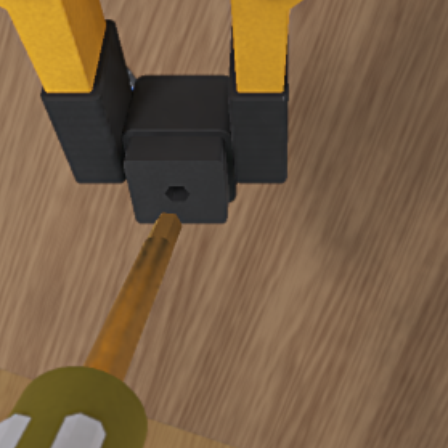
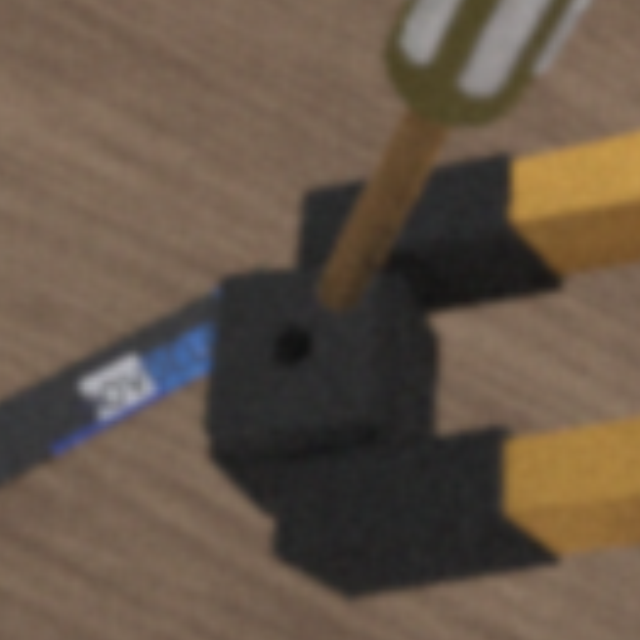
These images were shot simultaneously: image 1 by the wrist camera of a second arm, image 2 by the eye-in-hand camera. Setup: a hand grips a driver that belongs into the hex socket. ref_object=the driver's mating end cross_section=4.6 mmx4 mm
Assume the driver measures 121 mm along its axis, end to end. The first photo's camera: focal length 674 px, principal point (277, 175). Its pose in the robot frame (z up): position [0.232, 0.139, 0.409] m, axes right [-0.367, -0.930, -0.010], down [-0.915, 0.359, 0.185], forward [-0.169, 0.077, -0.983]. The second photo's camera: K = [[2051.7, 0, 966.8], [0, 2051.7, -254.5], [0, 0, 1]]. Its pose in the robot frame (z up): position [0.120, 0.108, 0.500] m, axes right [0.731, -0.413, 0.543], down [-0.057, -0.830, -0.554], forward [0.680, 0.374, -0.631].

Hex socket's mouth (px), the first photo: (177, 193)
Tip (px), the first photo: (168, 224)
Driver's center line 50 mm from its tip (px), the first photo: (78, 431)
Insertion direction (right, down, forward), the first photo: [0.00, -0.71, 0.71]
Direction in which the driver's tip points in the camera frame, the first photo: [0.02, -0.32, 0.95]
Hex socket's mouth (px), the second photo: (292, 346)
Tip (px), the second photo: (339, 292)
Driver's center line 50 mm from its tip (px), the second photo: (462, 53)
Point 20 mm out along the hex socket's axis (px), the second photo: (236, 274)
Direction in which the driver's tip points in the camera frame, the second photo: [-0.42, 0.59, 0.69]
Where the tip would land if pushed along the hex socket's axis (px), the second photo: (377, 347)
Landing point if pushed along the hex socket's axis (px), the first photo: (178, 158)

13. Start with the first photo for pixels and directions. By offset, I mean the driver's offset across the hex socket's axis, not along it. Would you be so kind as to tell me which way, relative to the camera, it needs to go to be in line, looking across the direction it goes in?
Away from the camera

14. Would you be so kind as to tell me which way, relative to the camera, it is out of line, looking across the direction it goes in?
Toward the camera

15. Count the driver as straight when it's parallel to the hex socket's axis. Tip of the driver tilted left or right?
Right

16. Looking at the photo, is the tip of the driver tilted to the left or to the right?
To the right.

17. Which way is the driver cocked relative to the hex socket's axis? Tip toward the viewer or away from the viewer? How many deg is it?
Away, 25.5°

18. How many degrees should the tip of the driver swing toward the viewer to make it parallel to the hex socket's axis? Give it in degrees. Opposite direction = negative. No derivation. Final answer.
25.5
